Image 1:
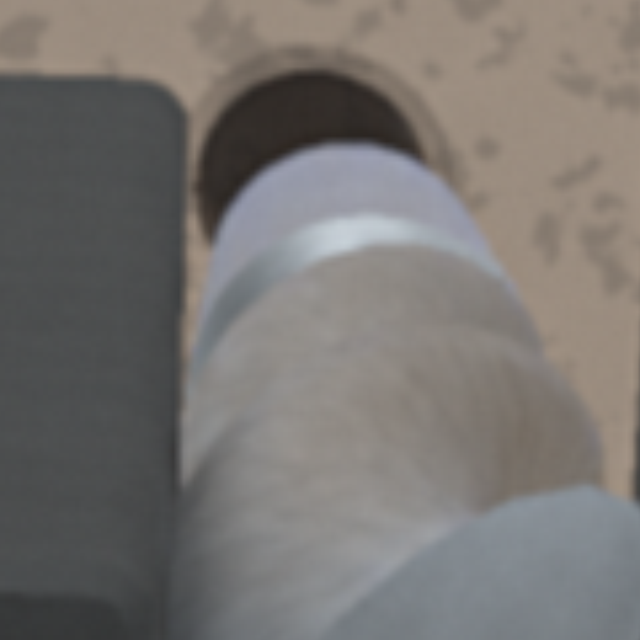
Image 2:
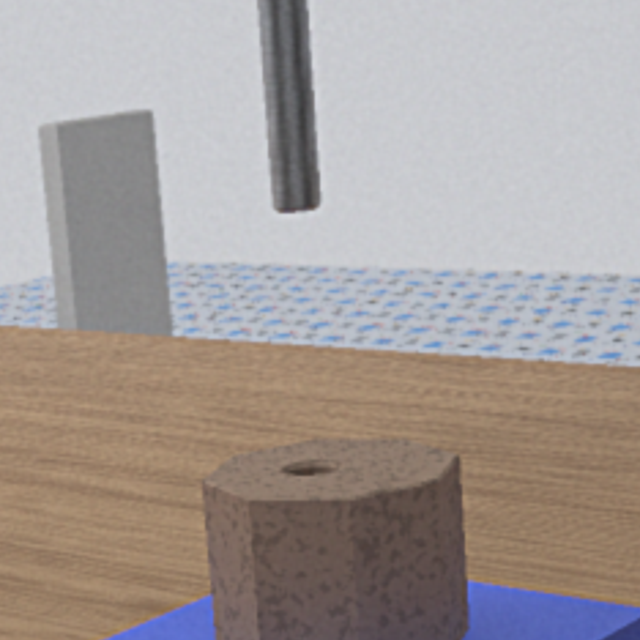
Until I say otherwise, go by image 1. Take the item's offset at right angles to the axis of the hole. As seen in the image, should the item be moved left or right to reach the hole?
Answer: Left

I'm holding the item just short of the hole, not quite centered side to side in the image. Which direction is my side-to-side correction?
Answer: Leftward.

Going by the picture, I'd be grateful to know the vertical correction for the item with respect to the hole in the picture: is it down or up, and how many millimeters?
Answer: Up, 1 mm

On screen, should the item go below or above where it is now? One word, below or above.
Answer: above
